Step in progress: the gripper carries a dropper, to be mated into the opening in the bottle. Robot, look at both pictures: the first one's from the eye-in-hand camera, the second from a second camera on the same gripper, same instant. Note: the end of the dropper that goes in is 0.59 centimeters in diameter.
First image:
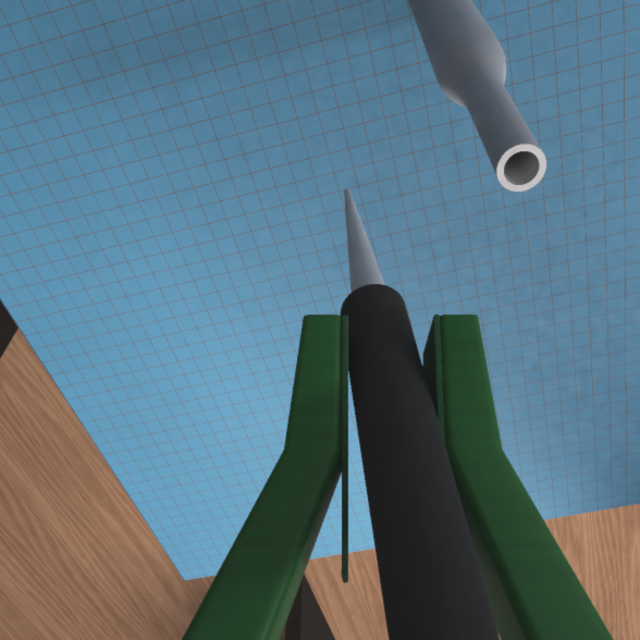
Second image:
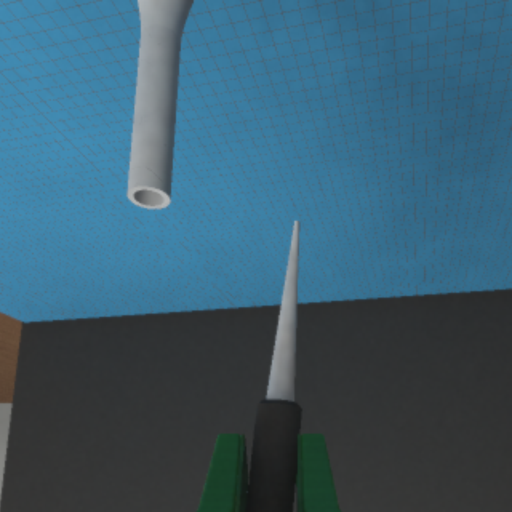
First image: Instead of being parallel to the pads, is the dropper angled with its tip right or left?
Left
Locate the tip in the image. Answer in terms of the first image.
(346, 191)
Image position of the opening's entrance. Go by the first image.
(521, 168)
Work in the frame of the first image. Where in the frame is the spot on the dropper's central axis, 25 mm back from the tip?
(360, 255)
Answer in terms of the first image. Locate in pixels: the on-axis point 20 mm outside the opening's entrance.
(544, 214)
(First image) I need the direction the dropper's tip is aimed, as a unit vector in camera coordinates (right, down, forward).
[-0.08, -0.63, 0.77]
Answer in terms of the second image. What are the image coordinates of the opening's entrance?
(148, 198)
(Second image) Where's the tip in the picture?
(297, 221)
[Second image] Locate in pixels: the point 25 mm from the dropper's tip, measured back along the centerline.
(286, 328)
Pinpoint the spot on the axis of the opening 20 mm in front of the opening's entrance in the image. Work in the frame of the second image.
(142, 280)
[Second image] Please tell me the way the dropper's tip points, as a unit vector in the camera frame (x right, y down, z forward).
[0.09, -0.98, 0.19]
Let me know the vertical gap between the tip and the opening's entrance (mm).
6
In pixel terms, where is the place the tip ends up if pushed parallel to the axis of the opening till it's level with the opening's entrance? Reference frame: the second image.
(297, 196)
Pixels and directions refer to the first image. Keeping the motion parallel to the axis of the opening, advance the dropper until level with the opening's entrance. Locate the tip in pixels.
(346, 177)
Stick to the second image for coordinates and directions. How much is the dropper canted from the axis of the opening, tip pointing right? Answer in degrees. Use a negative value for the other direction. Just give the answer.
4
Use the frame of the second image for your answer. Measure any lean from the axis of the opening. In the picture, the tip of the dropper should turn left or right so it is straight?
left
